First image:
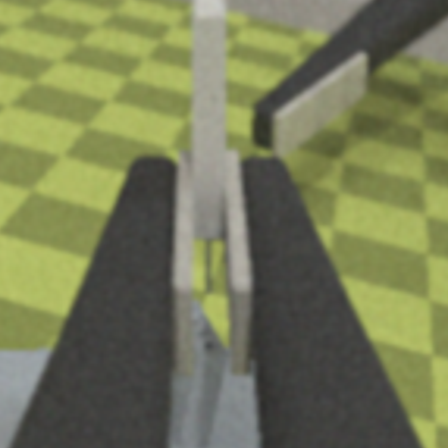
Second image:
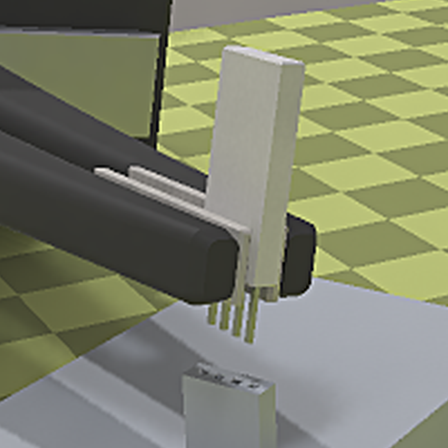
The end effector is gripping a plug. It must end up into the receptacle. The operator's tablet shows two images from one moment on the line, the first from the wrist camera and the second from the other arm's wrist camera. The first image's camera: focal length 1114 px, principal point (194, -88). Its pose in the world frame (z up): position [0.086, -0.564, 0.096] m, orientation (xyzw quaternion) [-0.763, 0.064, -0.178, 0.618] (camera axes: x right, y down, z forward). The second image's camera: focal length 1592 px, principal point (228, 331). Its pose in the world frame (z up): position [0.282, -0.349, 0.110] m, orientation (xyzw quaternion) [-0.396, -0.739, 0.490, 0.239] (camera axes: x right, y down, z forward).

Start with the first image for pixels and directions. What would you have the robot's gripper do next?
Swing the plug's upper end 11° right, pivoting on its lower end. Turn it 19° counterclockwise, as seen from its upper end. Move the plug 0.6 mm to the near side. Then push it straight in.
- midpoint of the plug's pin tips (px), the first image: (208, 275)
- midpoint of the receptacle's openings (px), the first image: (198, 326)
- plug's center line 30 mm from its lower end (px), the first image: (208, 32)
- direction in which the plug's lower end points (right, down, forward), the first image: [0.00, 0.98, 0.18]
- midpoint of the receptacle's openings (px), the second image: (228, 378)
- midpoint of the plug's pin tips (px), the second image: (229, 332)
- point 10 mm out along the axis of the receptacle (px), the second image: (225, 303)
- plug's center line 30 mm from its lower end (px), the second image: (260, 86)
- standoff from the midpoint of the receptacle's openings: 6.4 mm
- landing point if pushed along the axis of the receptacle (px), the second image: (231, 380)
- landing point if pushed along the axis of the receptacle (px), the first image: (197, 324)
